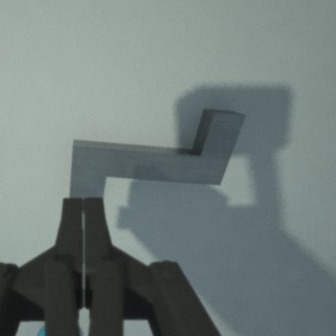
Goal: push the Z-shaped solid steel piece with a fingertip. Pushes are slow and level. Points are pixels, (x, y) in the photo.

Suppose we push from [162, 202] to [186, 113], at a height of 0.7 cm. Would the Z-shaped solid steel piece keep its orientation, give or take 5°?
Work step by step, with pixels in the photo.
In the photo, it goes mostly up.
The center of mass is at [147, 162].
The push's line passes right of the center of mass.
Pushing up, right of the center of mass, turns it counterclockwise.
Answer: No
